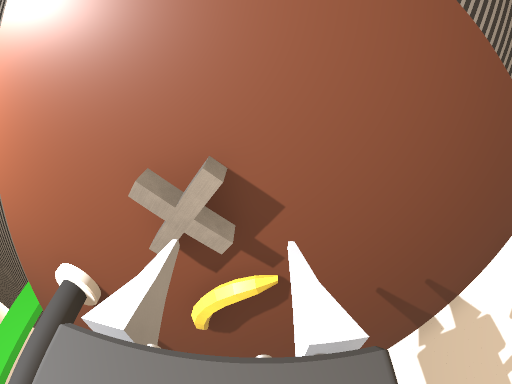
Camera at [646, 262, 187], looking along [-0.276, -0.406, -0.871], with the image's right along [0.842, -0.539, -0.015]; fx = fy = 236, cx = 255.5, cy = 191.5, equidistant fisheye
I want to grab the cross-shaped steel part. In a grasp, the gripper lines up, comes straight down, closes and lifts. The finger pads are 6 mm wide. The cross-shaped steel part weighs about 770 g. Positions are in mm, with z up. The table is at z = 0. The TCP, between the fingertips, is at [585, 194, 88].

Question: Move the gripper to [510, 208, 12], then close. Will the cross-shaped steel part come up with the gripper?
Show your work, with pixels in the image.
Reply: Open fingertips: [139, 209] and [200, 211]
Their height above the table: 12 mm
Way in: a finger hits the cross-shaped steel part at [196, 221].
Answer: No.
